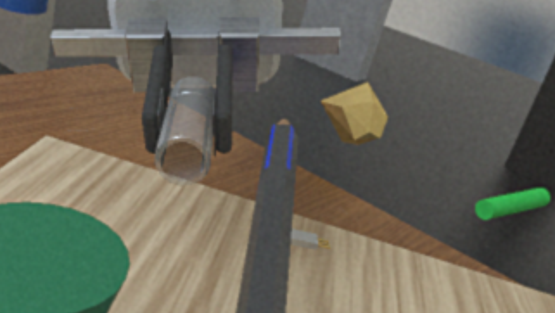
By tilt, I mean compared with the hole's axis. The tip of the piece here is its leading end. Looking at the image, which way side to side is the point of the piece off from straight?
Right

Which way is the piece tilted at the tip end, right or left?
Right

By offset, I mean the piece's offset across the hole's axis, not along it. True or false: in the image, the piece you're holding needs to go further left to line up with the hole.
True

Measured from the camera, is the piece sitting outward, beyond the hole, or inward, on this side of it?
Inward

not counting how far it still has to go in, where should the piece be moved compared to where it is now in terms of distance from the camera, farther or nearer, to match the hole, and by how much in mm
farther, 16.9 mm

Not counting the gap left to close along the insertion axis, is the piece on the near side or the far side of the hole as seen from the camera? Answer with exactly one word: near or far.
near
